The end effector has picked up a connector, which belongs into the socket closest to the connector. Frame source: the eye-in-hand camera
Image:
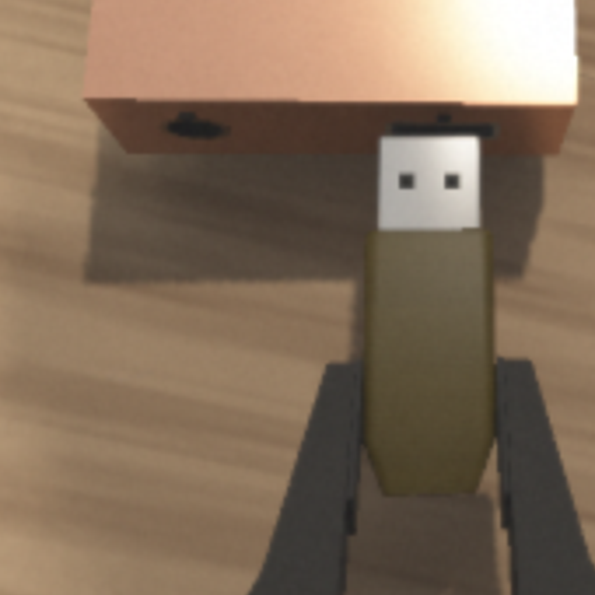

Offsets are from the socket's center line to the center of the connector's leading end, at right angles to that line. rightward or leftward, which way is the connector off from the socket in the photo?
leftward
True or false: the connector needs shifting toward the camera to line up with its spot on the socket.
False
